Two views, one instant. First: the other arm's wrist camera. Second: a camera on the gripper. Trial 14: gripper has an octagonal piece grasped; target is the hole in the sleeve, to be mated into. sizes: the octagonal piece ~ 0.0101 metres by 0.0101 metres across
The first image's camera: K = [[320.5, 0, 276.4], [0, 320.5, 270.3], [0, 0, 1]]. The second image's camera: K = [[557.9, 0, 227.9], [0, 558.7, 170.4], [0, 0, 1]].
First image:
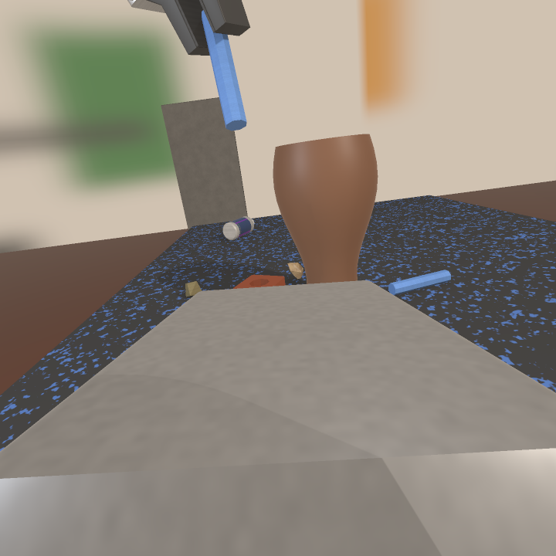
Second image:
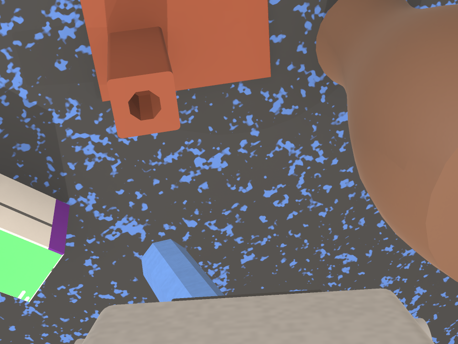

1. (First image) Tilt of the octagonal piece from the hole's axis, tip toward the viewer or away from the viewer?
toward
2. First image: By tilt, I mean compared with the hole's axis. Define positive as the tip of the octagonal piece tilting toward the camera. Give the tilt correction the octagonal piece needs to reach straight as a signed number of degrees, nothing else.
-19
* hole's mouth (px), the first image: (259, 282)
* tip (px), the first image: (236, 125)
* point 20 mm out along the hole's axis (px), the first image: (254, 249)
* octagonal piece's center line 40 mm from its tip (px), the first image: (218, 45)
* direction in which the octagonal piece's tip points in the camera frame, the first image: [0.22, 0.98, 0.00]
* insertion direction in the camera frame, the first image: [0.13, 0.94, 0.33]
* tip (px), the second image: (164, 261)
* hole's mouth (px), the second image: (144, 105)
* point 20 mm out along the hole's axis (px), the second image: (147, 131)
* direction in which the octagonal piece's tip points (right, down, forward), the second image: [-0.39, -0.25, 0.89]
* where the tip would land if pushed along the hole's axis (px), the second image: (145, 107)
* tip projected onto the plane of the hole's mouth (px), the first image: (260, 282)
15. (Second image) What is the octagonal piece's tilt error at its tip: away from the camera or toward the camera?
The tip is off by 14° away from the camera.
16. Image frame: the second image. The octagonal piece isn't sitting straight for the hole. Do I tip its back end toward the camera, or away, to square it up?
Away
